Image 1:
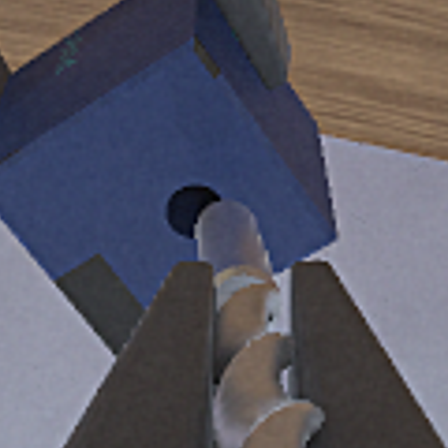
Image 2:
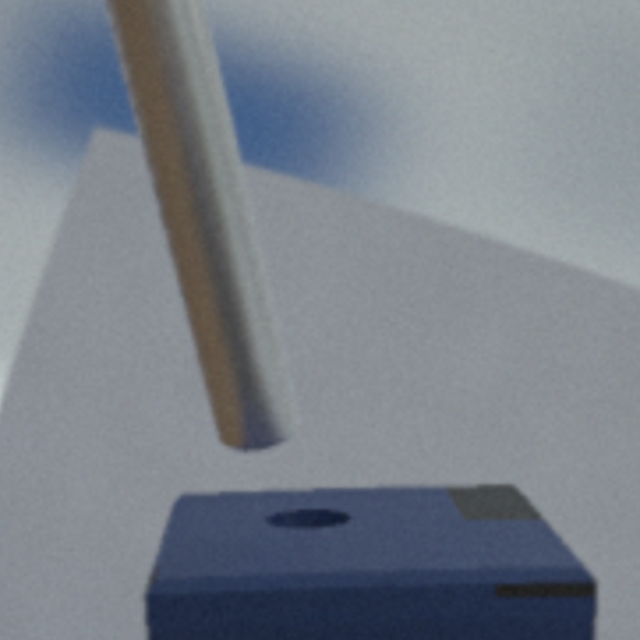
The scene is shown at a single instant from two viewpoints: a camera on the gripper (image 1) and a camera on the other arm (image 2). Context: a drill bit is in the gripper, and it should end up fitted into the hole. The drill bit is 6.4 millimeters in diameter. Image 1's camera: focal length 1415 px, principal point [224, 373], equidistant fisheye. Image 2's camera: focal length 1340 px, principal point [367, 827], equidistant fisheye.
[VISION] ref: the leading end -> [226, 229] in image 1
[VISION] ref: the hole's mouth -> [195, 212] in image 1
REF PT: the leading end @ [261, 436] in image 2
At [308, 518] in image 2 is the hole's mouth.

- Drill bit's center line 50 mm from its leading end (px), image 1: [251, 343]
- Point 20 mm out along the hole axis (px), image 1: [194, 303]
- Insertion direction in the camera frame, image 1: [-0.01, -0.54, 0.84]
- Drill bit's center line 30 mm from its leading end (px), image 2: [166, 53]
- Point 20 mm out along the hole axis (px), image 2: [302, 257]
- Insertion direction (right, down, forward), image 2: [0.01, 0.90, 0.44]
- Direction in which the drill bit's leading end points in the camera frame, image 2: [0.18, 0.74, 0.65]
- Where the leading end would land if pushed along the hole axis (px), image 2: [264, 517]
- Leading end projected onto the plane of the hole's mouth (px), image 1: [225, 202]
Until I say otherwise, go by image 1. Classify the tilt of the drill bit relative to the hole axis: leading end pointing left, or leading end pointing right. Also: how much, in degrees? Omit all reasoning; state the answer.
Left, 1°
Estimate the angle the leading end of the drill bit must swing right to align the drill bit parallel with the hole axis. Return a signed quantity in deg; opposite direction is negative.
1
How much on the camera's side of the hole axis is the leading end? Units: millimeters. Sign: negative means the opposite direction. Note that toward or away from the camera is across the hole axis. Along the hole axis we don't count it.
1
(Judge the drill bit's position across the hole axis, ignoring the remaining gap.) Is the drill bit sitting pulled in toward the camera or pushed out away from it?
Pulled in toward the camera, 1 mm.
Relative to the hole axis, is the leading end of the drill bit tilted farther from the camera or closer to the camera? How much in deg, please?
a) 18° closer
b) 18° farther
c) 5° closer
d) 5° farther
b
